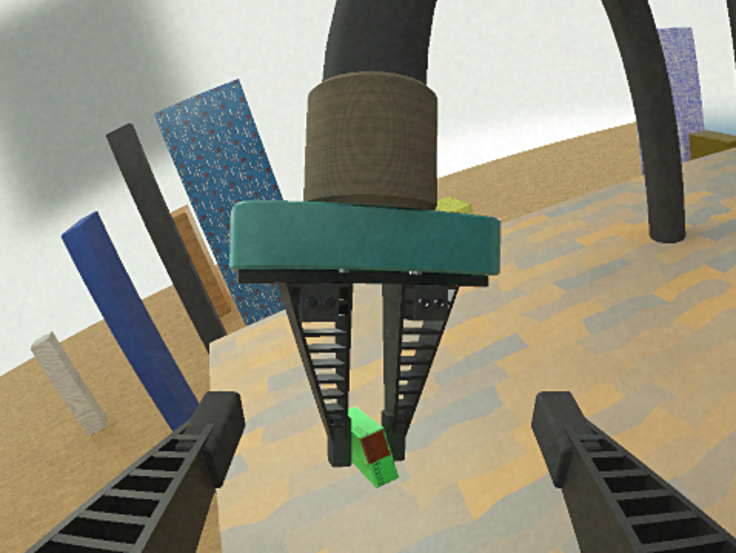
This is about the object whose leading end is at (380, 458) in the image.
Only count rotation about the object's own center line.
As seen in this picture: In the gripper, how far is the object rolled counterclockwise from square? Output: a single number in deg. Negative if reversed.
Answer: 19.0
